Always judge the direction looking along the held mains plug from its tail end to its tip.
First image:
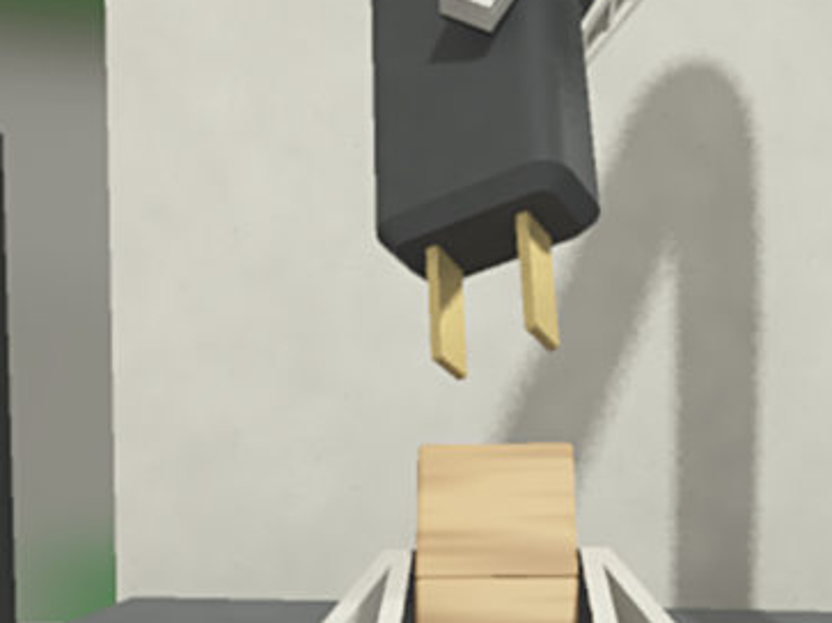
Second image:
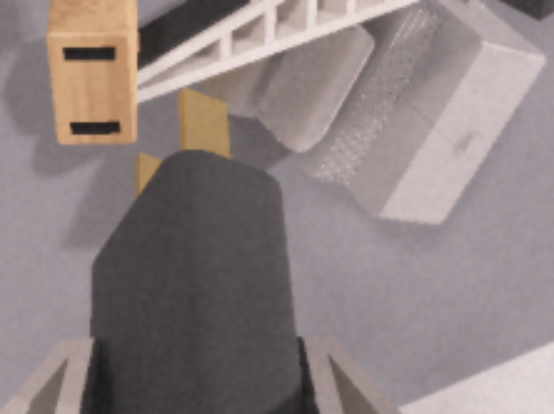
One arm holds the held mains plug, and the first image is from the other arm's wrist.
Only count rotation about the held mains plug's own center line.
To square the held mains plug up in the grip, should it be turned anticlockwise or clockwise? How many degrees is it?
28° anticlockwise
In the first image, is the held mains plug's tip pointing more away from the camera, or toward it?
toward
